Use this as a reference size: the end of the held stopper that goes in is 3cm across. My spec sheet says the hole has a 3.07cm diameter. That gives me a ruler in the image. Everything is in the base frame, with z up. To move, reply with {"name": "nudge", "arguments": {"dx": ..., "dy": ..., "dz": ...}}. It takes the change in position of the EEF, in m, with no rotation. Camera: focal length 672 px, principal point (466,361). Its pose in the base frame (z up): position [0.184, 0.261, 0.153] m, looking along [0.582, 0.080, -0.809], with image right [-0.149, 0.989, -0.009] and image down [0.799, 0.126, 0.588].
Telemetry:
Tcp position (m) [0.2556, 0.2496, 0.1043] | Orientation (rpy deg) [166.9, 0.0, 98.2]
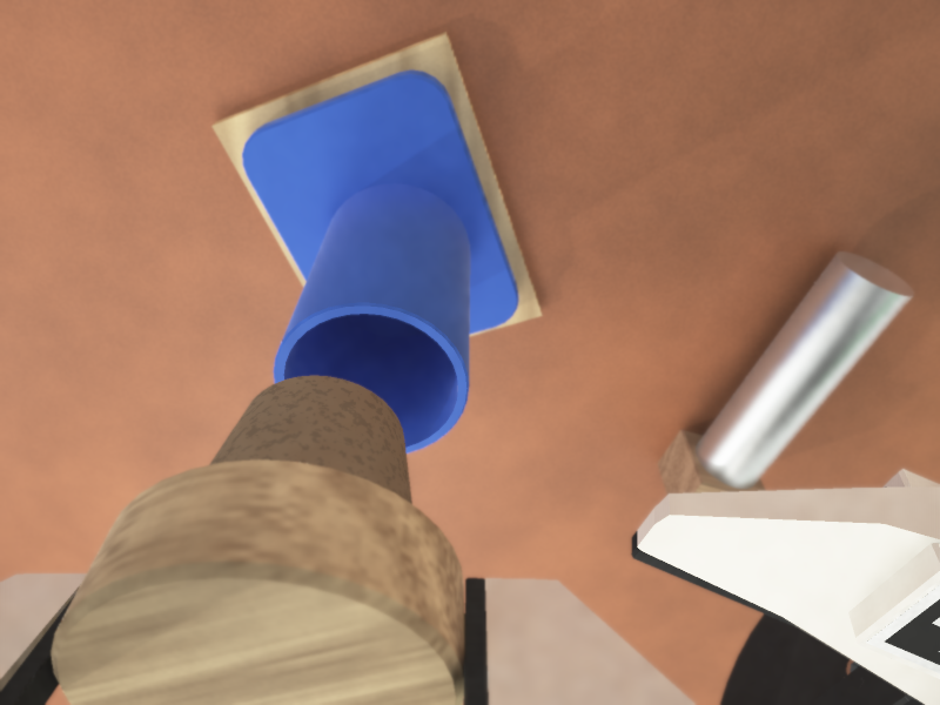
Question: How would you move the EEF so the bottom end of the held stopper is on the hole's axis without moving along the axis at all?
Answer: {"name": "nudge", "arguments": {"dx": 0.0034, "dy": 0.0052, "dz": 0.0000}}
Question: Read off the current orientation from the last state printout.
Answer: [166.9, 0.0, 98.2]
